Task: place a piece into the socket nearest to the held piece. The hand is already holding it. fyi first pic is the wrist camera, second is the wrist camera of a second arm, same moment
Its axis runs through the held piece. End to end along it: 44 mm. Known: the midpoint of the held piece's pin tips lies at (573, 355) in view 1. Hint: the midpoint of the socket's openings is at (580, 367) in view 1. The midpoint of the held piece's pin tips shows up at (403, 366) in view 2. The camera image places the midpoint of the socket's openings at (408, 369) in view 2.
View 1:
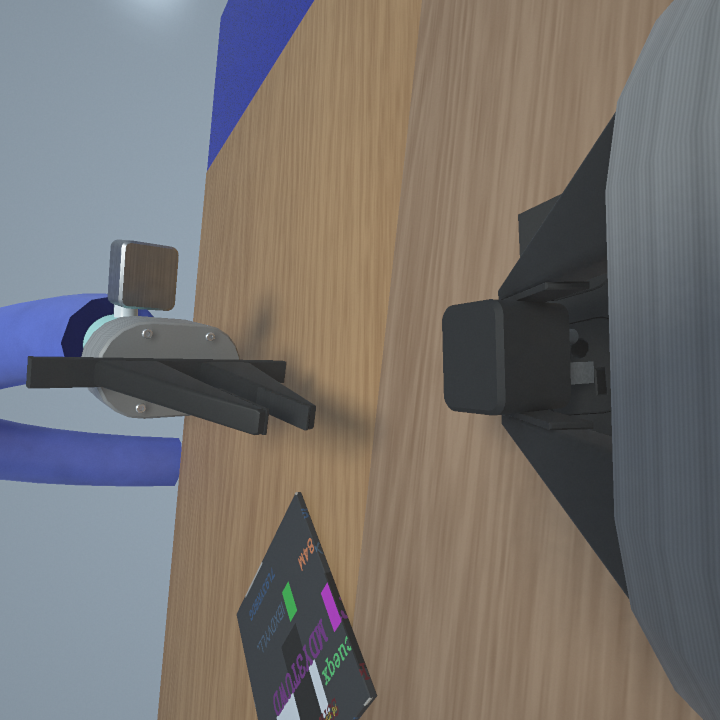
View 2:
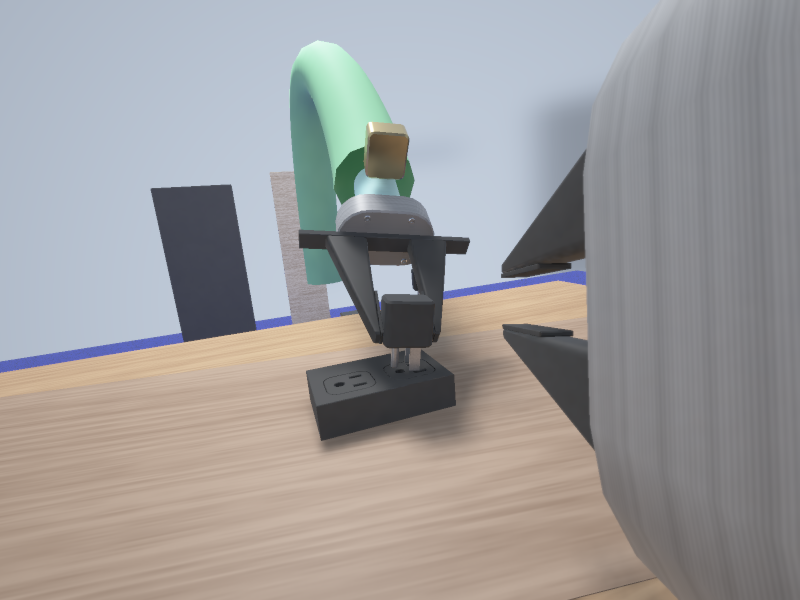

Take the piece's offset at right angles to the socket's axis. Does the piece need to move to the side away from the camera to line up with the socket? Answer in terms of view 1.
No
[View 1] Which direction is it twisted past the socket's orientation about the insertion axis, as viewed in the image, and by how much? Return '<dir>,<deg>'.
clockwise,7.8
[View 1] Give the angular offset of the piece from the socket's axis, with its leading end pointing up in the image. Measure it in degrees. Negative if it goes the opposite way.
8.1
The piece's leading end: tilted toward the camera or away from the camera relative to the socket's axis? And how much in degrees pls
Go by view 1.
0.2° toward
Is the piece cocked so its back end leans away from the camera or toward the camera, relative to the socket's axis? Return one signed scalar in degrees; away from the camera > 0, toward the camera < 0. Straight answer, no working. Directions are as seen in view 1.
0.2
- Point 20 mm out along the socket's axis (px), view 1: (538, 359)
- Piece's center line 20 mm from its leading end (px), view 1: (529, 356)
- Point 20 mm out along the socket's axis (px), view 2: (406, 338)
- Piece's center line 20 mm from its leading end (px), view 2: (405, 335)
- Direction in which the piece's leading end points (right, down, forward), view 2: [-0.05, 0.98, 0.21]
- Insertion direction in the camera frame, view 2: [0.09, 0.97, 0.21]
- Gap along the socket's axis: 2.4 mm
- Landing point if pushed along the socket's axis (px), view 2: (403, 370)
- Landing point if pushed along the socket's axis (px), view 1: (577, 356)
